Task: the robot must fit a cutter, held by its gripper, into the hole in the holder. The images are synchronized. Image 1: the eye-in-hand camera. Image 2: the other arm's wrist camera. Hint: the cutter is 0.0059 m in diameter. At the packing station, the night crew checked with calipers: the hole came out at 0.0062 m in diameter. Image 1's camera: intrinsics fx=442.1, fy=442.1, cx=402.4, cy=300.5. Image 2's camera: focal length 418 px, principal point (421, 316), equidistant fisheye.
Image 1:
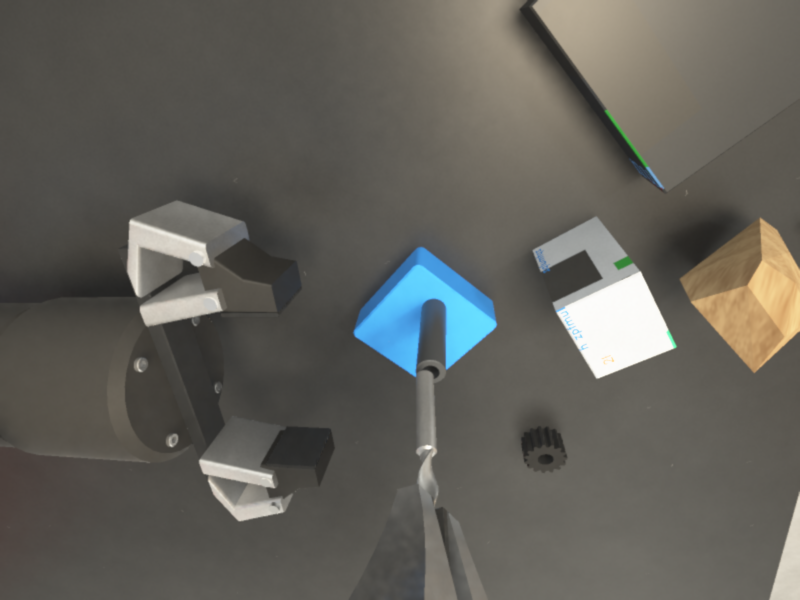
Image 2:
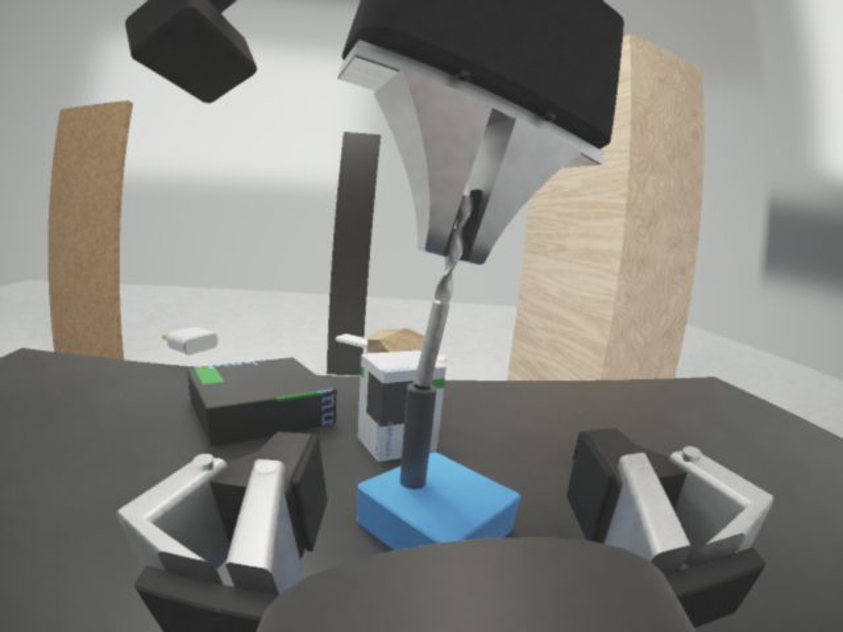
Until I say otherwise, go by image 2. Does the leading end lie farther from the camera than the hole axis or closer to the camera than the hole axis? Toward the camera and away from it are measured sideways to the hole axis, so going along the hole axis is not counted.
closer
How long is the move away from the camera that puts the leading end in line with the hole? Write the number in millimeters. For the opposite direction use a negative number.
2.0
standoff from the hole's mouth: 1.5 mm
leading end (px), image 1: (424, 375)
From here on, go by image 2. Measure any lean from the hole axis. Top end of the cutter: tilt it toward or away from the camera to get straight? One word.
toward
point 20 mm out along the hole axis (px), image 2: (427, 331)
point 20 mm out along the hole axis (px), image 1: (428, 416)
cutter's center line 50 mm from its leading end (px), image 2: (455, 240)
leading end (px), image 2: (422, 384)
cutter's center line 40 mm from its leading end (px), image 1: (427, 489)
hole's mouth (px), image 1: (430, 372)
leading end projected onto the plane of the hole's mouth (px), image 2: (421, 388)
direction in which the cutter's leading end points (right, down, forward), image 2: [-0.22, 0.97, 0.13]
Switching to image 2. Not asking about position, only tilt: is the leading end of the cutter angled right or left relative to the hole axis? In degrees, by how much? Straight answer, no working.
left, 7.5°
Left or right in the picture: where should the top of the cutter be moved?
Left
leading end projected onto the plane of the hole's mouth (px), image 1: (424, 372)
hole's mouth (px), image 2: (422, 386)
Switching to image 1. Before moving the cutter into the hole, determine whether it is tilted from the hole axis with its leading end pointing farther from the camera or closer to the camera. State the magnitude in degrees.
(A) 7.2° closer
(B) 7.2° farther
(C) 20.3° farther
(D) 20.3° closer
A
